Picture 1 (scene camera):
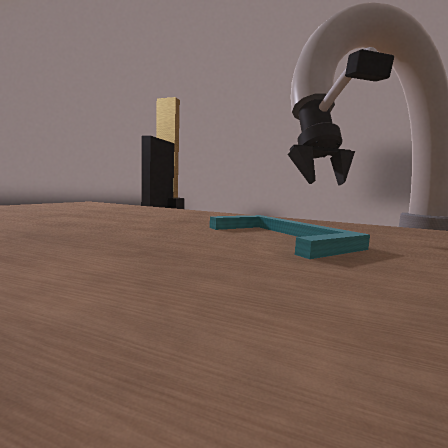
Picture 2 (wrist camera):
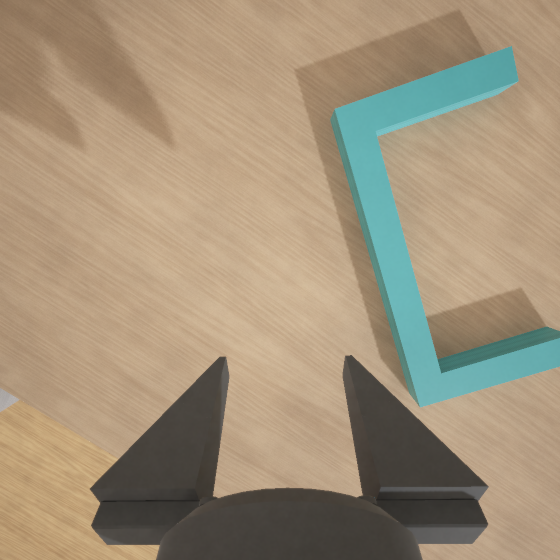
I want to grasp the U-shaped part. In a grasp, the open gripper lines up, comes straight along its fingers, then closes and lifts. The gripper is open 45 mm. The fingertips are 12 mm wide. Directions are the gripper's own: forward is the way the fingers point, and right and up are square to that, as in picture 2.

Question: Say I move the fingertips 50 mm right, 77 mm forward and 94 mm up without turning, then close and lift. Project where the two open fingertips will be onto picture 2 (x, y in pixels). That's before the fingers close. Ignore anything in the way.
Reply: (346, 71) and (453, 69)

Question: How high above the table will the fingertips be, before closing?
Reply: 37 mm

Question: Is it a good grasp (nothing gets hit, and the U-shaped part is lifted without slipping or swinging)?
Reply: No.

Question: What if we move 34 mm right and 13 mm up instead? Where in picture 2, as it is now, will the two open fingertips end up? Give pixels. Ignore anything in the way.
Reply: (317, 341) and (441, 340)

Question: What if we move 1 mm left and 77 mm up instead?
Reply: (188, 161) and (366, 157)

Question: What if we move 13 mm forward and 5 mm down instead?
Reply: (233, 350) and (337, 349)

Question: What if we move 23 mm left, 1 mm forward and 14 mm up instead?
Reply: (163, 339) and (285, 338)

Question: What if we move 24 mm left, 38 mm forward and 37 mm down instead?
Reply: (201, 358) and (282, 357)

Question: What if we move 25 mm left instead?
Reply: (163, 366) and (278, 364)

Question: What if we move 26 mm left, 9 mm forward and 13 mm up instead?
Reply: (159, 327) and (274, 326)

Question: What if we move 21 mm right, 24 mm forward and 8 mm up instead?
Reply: (280, 309) and (383, 308)
